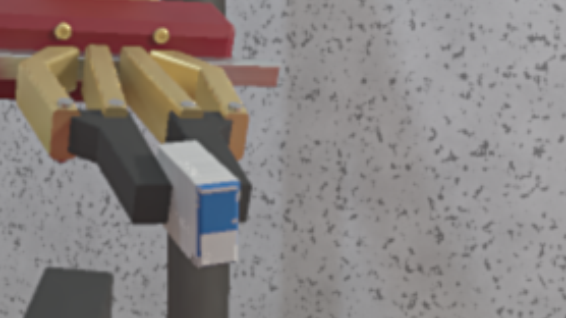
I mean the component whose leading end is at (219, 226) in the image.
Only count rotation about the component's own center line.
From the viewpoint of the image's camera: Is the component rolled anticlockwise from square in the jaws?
yes
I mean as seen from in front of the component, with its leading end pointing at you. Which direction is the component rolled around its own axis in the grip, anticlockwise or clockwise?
anticlockwise
